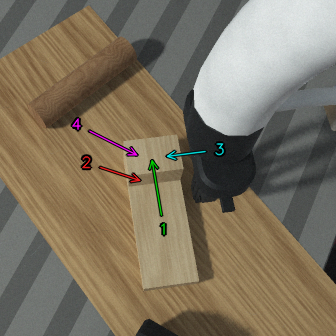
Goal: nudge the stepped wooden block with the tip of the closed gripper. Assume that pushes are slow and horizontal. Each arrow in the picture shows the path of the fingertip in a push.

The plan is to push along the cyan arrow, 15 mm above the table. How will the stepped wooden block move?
It slides, and turns counterclockwise by about 10° (seen from above).

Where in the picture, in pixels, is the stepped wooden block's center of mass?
[156, 195]

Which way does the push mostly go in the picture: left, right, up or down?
left
